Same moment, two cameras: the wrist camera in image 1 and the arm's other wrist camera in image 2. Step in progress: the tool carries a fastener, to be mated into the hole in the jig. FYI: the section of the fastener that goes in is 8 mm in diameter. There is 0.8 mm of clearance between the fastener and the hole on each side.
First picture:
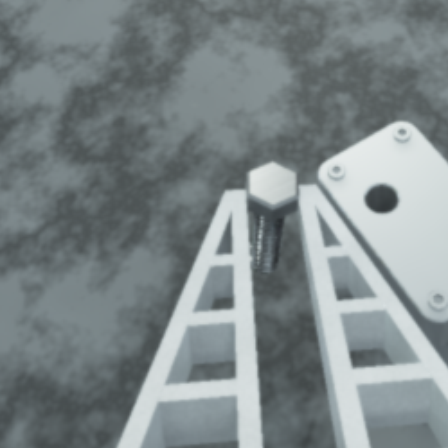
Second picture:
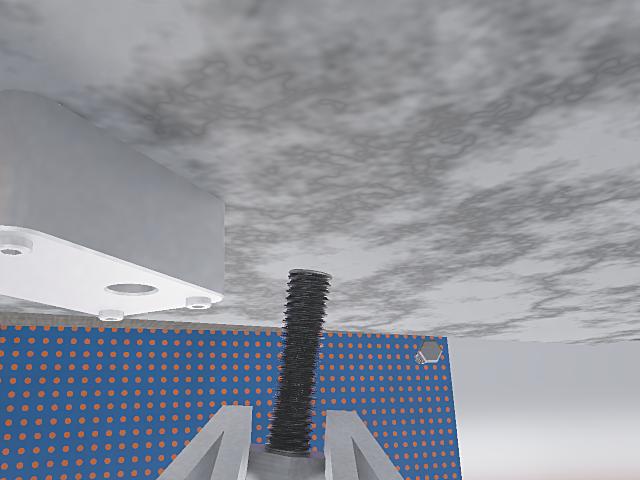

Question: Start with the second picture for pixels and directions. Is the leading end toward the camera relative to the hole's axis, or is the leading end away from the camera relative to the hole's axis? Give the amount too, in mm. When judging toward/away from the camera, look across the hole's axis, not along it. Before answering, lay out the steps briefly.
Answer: The second picture: leading end at (310, 273), hole at (131, 290)
The first picture: leading end at (264, 262), hole at (381, 198)
Let g be the gap along the axis, d the offset away from the second picture's camera, and s the offset to the right in the second picture
s ≈ 32.9 mm
In the second picture it looks -3.6 mm out along the axis: 0.97 g + 0.23 d - 0.03 s = -3.6
In the first picture it looks -19.7 mm out along the axis: 0.49 g + 0.87 d - 0.09 s = -19.7
Solving: g = 2.2 mm, d = -20.5 mm
Answer: Toward, 20.5 mm

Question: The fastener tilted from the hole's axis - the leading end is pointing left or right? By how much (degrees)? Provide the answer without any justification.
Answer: Right, 9°

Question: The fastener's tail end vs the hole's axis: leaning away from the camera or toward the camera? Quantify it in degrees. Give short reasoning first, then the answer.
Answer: If it were straight, the fastener would be seen about 75° from end-on
It's seen about 81° from end-on
Its tail end leans 81 - 75 = 6° away from the camera, so its leading end points toward the camera
Answer: Away, 6°

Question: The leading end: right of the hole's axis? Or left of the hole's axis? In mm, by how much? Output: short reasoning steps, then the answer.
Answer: Leading end at (310, 273), hole at (131, 290)
Gap along the axis ≈ 2.1 mm
Pushed straight in, it lands at (310, 261)
Its miss has a component of 177.8 px right
Scale that way ≈ 5.41 px/mm
Offset = 177.8 / 5.41 = 32.9 mm
Answer: Right, 32.9 mm

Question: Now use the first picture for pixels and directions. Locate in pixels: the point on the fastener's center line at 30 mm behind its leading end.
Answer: (271, 197)

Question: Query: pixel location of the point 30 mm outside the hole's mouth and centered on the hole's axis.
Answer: (385, 140)

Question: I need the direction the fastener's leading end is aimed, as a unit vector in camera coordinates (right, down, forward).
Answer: [-0.08, 0.65, 0.76]

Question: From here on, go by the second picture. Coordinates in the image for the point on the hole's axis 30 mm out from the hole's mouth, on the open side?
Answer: (124, 448)

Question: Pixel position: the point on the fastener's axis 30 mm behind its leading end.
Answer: (287, 451)

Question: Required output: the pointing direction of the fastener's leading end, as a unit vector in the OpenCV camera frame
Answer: [0.13, -0.97, 0.20]

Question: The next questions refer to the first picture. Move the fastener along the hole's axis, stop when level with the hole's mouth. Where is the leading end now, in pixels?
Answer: (265, 265)
